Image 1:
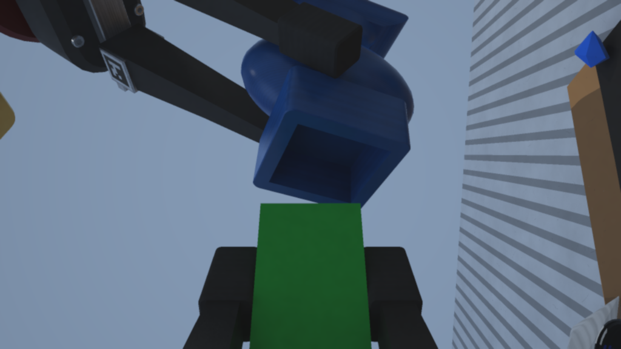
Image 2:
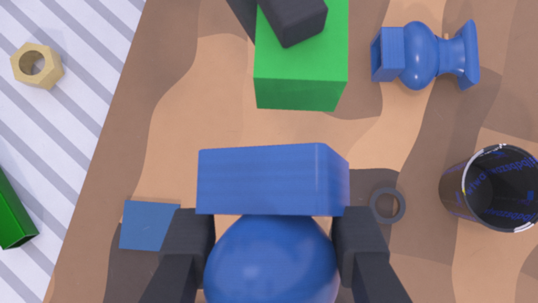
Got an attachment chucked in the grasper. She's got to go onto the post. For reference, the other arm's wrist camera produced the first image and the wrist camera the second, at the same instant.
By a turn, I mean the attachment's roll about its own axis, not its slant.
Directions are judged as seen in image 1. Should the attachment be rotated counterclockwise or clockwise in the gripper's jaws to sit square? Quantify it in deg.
20° counterclockwise
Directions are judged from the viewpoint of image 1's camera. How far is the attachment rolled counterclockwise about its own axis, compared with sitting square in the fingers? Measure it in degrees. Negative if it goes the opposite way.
-20
